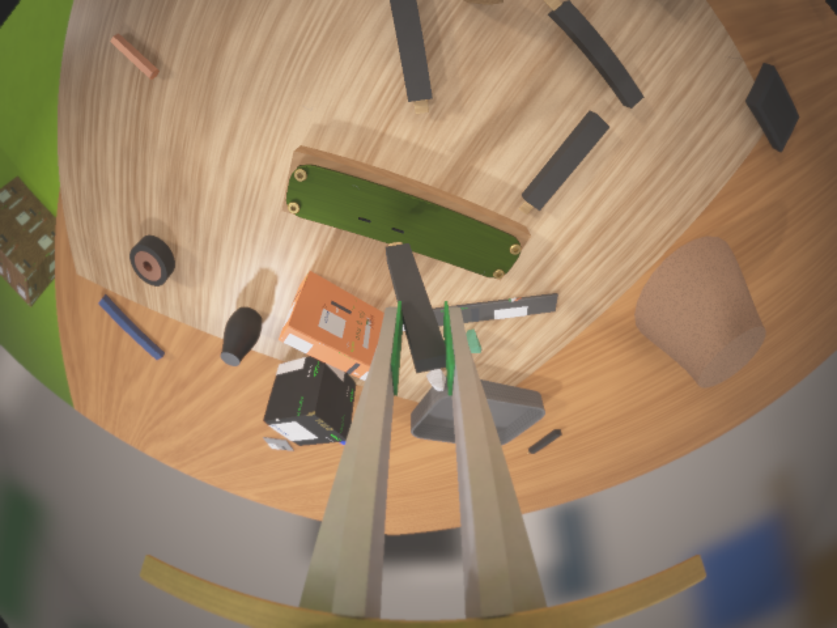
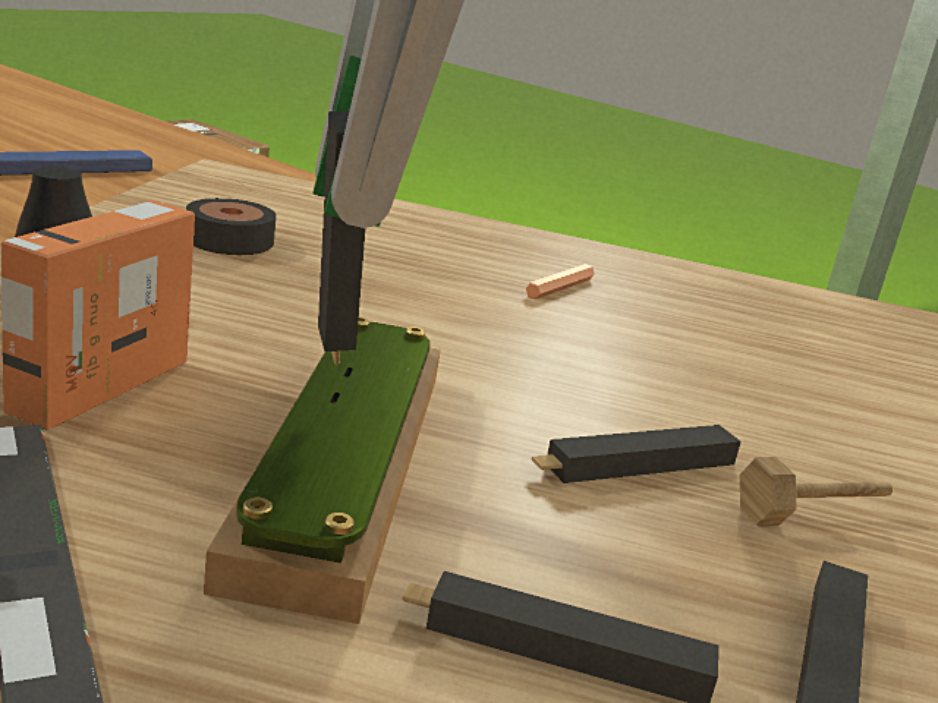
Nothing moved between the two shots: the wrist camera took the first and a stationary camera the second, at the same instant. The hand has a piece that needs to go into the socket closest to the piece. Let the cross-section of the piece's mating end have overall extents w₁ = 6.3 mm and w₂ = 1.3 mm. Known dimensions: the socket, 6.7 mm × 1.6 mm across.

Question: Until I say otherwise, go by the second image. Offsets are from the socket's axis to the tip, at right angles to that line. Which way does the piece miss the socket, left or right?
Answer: left
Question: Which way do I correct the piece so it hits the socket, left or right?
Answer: right
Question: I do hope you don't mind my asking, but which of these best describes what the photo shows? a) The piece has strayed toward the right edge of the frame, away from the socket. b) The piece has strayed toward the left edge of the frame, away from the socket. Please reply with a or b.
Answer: b
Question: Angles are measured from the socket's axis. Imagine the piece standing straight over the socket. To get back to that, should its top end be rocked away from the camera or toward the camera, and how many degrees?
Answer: Away from the camera, 14 degrees.
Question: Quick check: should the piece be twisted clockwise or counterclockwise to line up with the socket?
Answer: clockwise
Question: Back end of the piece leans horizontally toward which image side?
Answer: Left
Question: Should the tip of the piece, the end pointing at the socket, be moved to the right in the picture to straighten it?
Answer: No
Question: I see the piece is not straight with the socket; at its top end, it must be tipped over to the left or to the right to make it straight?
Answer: It must be tipped to the right.
